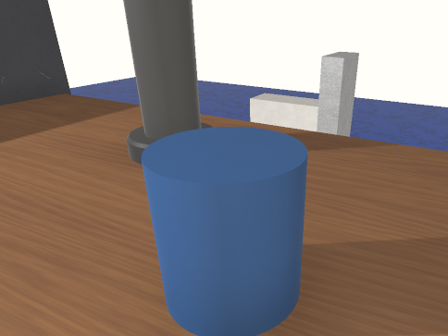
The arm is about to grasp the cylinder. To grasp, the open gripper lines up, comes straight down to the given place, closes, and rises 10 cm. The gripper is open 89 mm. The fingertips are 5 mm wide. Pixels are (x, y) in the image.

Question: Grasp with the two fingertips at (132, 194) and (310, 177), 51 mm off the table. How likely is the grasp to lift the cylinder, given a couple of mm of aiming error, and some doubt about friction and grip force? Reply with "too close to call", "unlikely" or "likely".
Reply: too close to call
